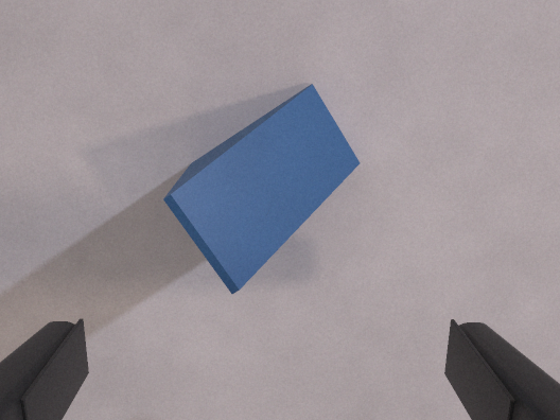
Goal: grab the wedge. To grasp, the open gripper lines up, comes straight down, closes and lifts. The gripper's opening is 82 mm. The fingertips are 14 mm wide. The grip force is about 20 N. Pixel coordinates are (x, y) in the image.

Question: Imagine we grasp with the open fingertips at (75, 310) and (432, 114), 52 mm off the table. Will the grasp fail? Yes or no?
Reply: Yes
